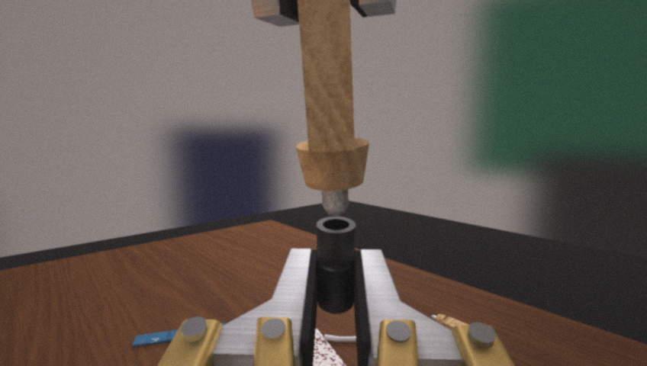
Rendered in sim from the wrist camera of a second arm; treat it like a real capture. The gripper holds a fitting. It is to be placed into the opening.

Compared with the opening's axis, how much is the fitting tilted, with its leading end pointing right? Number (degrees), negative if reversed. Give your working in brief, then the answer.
Leading end at (336, 214)
30 mm back along its center line: (329, 89)
If it were straight, that would be at (336, 88)
The difference has a component of 7.3 px left
At about 4.5 px/mm, that's 7.3 / 4.5 = 1.6 mm
Its tail end leans asin(1.6 / 30) = 3° that way, so its leading end points right
So: 3
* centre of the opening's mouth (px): (336, 224)
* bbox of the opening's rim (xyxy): [322, 218, 349, 230]
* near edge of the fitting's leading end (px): (336, 217)
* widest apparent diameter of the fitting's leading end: 15 px
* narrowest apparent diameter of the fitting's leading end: 6 px
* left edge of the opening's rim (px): (322, 224)
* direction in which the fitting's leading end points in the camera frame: [0.06, 0.96, 0.29]
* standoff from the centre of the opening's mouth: 2.8 mm
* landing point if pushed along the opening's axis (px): (336, 224)
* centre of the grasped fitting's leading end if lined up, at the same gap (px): (336, 214)
